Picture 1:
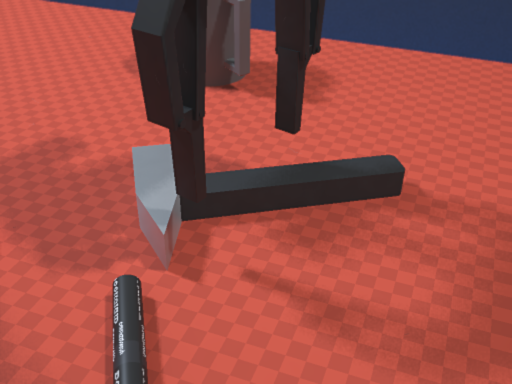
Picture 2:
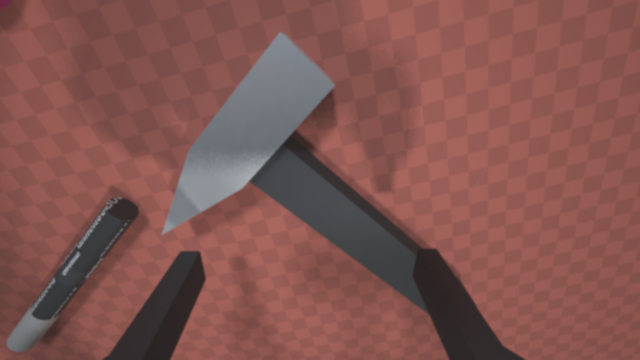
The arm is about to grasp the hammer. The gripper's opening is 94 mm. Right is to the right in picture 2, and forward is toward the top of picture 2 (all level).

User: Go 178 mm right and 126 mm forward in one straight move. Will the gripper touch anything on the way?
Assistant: No
